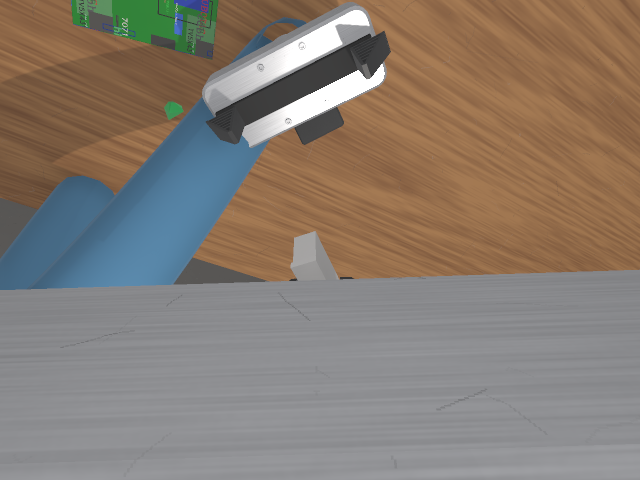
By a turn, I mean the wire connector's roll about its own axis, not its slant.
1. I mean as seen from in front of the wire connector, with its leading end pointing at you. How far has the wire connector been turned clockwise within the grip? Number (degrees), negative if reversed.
19

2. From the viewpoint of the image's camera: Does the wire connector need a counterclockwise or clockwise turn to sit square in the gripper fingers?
clockwise

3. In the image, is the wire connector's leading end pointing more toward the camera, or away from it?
away
